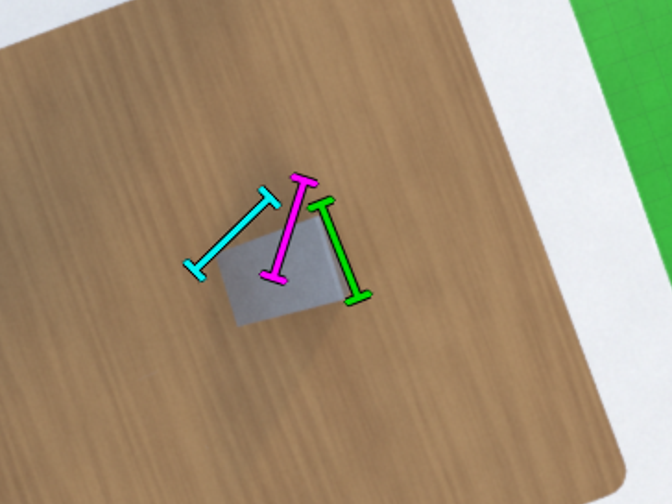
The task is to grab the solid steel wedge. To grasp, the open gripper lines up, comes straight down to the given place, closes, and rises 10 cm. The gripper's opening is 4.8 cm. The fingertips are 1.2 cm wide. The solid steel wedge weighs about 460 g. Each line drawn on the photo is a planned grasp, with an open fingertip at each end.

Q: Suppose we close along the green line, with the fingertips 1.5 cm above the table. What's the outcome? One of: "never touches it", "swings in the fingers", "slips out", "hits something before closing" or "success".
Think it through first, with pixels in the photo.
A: Open fingertips: [320, 204] and [358, 297]
Way in: clear.
The fingers overlap it by 3.5 cm from their tips.
Width at the pads: 3.6 cm
Once gripped, the pads press on it head-on.
Weight: about 460 g
Center of mass: [295, 268], 2.0 cm horizontally from the middle of where it's gripped
The pads can hold that.
Answer: success
